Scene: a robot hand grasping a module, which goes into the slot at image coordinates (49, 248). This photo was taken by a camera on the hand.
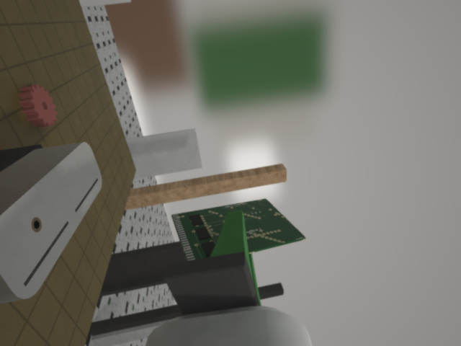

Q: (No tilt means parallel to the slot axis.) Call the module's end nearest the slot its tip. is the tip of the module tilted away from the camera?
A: no
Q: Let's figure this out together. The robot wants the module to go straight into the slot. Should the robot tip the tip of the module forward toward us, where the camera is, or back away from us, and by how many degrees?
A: Back away from us, 16 degrees.
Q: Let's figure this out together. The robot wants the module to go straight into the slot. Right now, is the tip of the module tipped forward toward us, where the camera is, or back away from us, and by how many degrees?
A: Forward toward us, 16 degrees.
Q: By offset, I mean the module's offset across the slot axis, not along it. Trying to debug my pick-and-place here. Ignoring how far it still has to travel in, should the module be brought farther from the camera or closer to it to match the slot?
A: Closer
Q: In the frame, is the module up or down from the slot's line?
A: It's down from the line in the frame.
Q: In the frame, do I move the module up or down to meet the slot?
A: up
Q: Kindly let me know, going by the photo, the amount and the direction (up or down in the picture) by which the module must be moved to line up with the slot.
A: Up, 7.1 mm
